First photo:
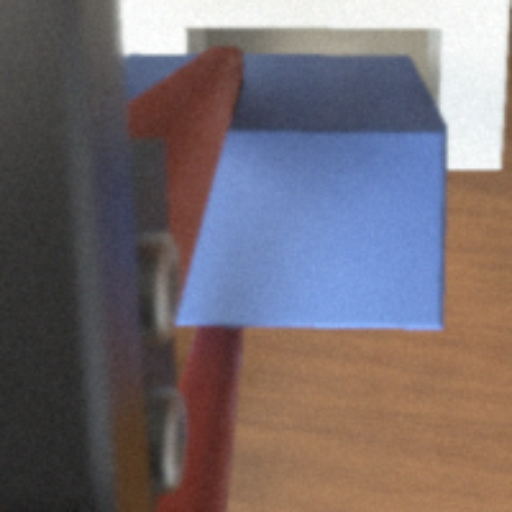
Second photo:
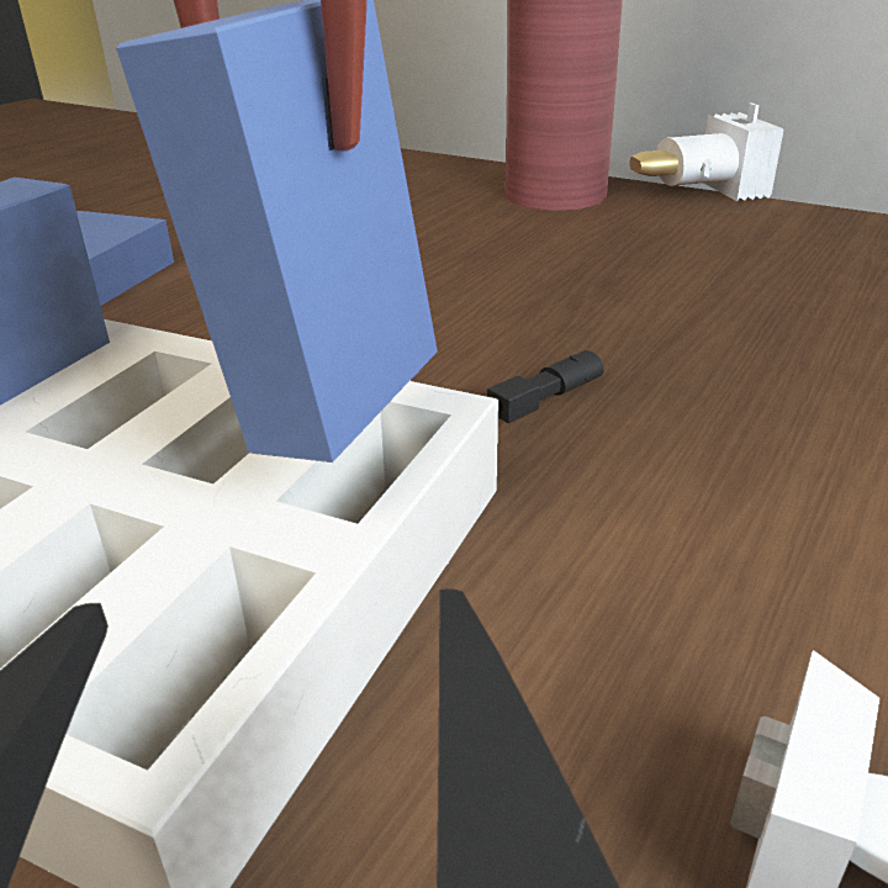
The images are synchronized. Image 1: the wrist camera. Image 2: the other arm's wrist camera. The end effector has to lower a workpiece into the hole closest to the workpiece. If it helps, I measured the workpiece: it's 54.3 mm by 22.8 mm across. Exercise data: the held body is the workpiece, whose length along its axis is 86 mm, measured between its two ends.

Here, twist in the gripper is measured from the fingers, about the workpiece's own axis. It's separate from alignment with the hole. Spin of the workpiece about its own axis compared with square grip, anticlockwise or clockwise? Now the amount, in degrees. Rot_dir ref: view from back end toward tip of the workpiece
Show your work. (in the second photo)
Across its tip, its midline runs from [314, 398] to [388, 403]
Square in the fingers, that would run from [314, 397] to [388, 403]
So it's rolled about 0°
Answer: 0 deg
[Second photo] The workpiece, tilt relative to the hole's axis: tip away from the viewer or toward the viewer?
Toward
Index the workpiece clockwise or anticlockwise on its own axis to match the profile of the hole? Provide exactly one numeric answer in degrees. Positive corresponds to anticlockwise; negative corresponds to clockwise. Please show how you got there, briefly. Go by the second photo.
Across its tip, its midline runs from [314, 398] to [388, 403]
Matched to the hole, that would run from [314, 398] to [388, 403]
So it's rolled about 0°
Answer: 0
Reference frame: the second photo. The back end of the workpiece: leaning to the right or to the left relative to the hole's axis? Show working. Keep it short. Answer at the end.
Tip at [350, 400]
50 mm back along its center line: [300, 198]
If it were straight, that would be at [332, 197]
The difference has a component of 32.0 px to the left
At about 4.69 px/mm, that's 32.0 / 4.69 = 6.8 mm
Its back end leans asin(6.8 / 50) = 8° that way, so its tip points to the right
Answer: Left
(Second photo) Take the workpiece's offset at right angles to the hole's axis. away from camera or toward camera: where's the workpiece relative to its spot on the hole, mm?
toward camera, 7.4 mm
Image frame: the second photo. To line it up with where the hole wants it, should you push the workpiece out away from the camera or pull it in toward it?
Push out
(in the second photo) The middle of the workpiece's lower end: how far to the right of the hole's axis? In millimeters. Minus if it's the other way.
-3.8
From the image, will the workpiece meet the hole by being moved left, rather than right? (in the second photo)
No
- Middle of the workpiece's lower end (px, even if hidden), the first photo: [269, 111]
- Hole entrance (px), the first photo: [313, 80]
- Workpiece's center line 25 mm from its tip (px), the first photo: [256, 133]
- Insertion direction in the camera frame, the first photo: [0.00, -0.28, 0.96]
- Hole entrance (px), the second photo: [369, 454]
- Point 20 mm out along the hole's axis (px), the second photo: [364, 389]
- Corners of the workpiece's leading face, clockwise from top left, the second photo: [253, 453], [364, 351], [434, 354], [332, 462]
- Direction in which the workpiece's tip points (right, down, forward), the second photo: [0.16, 0.85, 0.50]
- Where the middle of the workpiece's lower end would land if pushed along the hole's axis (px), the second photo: [356, 471]
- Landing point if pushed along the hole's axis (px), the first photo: [275, 83]
